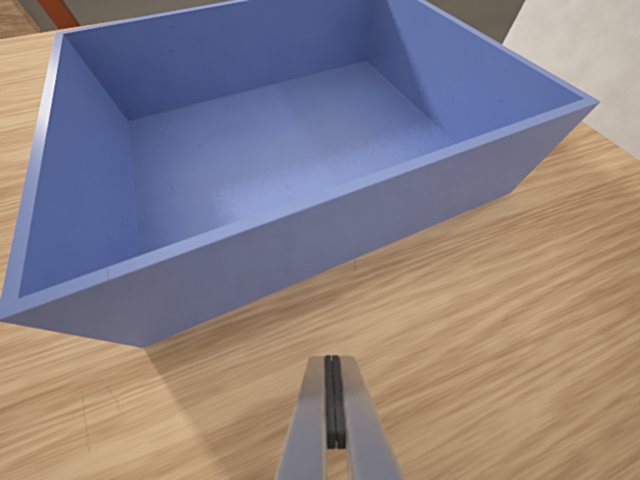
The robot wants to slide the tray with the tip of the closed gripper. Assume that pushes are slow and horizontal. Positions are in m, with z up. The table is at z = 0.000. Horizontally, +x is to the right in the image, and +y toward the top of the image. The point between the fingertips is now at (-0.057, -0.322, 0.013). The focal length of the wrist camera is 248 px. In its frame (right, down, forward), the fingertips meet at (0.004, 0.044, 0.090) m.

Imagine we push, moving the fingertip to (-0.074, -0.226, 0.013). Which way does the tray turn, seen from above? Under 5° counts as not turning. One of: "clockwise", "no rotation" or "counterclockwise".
no rotation
